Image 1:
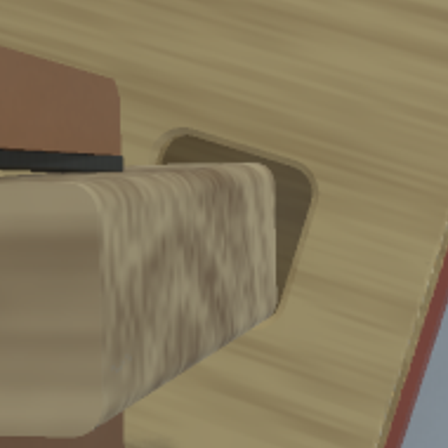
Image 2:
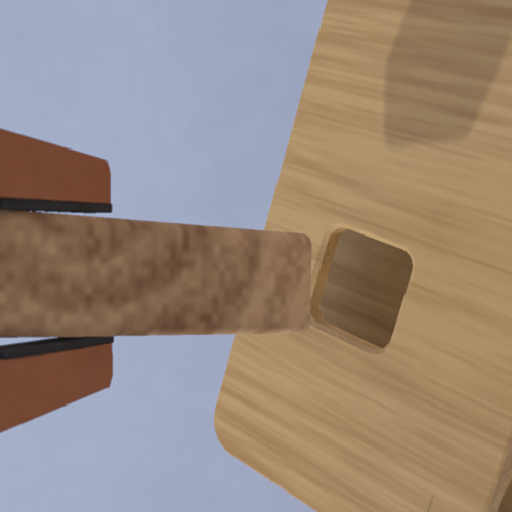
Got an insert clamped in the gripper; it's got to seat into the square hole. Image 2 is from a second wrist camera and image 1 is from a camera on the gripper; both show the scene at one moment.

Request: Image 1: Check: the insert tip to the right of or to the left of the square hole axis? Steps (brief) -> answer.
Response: Tip at (197, 242), square hole at (217, 228)
Gap along the axis ≈ 20.6 mm
Pushed straight in, it lands at (233, 231)
Its miss has a component of 16.2 px to the right
Scale that way ≈ 8.65 px/mm
Offset = 16.2 / 8.65 = 1.9 mm
=> Right
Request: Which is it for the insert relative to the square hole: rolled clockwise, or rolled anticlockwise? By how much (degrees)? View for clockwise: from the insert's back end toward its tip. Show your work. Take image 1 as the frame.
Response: Across its tip, its midline runs from (195, 163) to (198, 321)
Matched to the square hole, that would run from (219, 167) to (174, 317)
So it's rolled about 18° anticlockwise
=> 18° anticlockwise
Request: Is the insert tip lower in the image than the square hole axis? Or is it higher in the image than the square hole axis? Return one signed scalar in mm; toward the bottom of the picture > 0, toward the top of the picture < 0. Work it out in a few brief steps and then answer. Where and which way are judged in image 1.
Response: Tip at (197, 242), square hole at (217, 228)
Gap along the axis ≈ 20.6 mm
Pushed straight in, it lands at (233, 231)
Its miss has a component of 2.8 px toward the bottom of the picture
Scale that way ≈ 8.75 px/mm
Offset = 2.8 / 8.75 = 0.3 mm
=> 0.3
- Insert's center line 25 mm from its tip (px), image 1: (140, 260)
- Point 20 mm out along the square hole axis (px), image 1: (180, 238)
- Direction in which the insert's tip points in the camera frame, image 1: [0.27, -0.05, 0.96]
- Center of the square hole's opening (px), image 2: (356, 287)
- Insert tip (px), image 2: (272, 282)
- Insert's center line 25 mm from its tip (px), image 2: (163, 278)
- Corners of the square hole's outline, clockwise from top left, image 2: (330, 223), (414, 254), (383, 355), (303, 317)
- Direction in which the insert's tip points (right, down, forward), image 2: [0.78, 0.05, 0.63]
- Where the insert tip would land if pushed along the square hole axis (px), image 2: (347, 284)
